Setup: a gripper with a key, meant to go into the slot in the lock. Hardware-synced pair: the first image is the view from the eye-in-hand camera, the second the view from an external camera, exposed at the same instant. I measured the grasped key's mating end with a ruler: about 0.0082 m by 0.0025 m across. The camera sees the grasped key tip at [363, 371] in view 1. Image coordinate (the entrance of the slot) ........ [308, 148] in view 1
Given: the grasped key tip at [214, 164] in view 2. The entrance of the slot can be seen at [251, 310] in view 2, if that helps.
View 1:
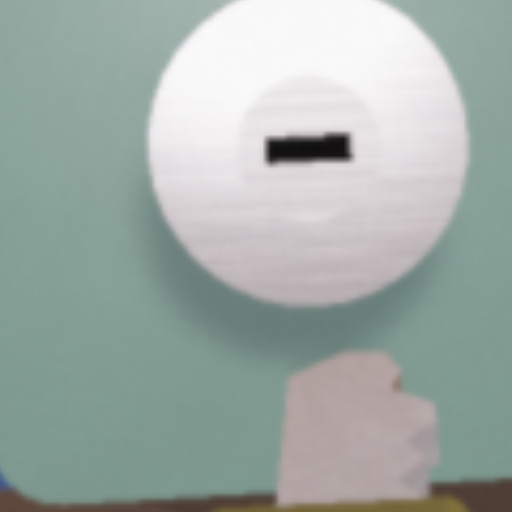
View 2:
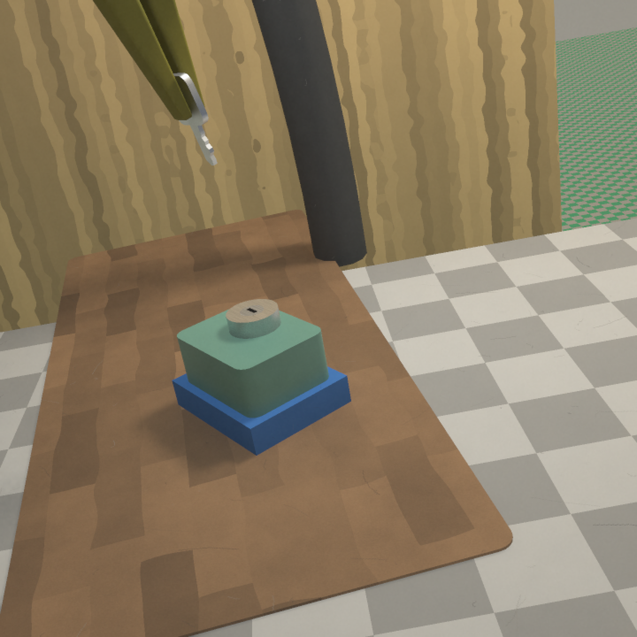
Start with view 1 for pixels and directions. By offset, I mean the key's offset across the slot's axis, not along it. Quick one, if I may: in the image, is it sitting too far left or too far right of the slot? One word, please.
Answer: right
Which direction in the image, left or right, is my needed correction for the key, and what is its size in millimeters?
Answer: Left, 1.1 mm
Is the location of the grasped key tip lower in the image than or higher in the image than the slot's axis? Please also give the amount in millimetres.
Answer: lower, 4.4 mm
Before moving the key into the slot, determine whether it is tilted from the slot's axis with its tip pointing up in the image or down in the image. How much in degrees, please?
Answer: up, 12.5°
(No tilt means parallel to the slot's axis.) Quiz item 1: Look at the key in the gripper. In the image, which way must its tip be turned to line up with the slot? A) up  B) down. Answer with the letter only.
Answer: B
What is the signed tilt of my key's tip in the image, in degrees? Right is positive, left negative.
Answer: 3.1°
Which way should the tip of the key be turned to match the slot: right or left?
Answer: Left
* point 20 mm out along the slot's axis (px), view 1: [314, 169]
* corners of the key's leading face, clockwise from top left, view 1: [340, 353], [384, 350], [386, 390], [343, 392]
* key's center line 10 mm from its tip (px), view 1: [362, 448]
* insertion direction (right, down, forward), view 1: [-0.04, -0.24, 0.97]
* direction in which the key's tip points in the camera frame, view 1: [0.02, -0.44, 0.90]
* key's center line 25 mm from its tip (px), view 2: [194, 121]
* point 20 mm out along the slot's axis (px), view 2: [245, 279]
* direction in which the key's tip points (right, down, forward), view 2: [0.36, 0.80, 0.48]
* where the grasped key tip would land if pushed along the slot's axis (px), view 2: [246, 313]
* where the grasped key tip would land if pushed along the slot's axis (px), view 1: [319, 193]
